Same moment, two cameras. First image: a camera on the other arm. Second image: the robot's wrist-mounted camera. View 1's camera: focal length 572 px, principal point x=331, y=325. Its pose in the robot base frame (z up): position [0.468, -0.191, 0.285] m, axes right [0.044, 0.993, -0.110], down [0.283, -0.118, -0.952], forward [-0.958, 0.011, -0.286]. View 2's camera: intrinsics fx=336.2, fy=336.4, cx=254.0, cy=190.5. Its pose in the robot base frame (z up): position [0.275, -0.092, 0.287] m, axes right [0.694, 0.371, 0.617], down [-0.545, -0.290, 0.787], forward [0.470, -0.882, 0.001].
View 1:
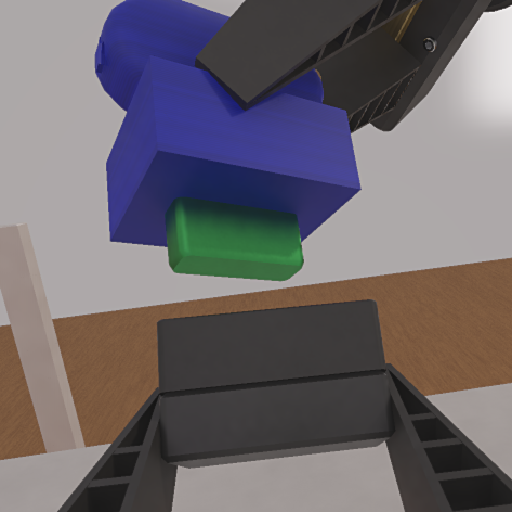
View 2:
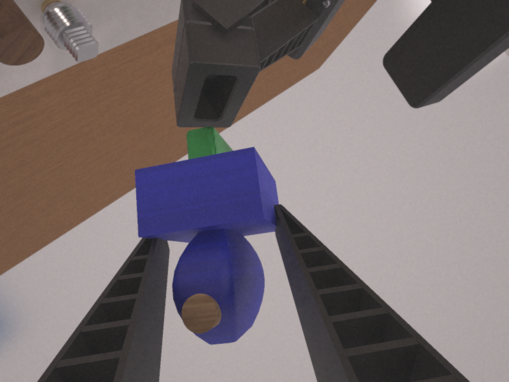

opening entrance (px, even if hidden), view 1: x=270, y=325
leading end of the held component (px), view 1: x=239, y=269
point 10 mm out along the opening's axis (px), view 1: x=267, y=284
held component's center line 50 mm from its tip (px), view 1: x=218, y=90
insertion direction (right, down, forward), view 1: [0.12, 0.95, -0.28]
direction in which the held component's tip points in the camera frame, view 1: [0.16, 0.95, -0.28]
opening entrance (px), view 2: x=214, y=101
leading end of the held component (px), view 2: x=212, y=142
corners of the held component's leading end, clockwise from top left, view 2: x=185, y=131, x=212, y=125, x=233, y=151, x=212, y=155
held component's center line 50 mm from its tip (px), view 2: x=226, y=272
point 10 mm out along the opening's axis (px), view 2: x=217, y=124
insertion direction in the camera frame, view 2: [-0.14, -0.96, 0.25]
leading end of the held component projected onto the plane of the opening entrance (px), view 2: x=208, y=108
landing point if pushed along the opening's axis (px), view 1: x=244, y=329
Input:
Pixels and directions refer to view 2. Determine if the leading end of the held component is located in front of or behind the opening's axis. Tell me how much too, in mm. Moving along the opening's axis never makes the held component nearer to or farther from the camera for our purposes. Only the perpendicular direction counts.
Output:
behind, 6 mm
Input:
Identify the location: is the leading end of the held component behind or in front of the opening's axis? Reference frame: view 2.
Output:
behind
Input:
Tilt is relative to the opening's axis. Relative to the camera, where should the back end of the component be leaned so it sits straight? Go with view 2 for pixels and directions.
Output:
Toward the camera
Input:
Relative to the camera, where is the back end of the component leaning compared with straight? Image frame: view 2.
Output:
Away from the camera
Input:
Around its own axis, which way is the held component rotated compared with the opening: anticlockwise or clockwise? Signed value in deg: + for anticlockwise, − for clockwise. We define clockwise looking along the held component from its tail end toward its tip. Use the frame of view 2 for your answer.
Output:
29.6
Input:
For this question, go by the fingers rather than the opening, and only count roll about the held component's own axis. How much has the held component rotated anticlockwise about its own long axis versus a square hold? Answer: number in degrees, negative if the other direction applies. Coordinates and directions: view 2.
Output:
14.8
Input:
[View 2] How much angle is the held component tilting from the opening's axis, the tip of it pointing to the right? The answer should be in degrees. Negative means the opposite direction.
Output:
0.8
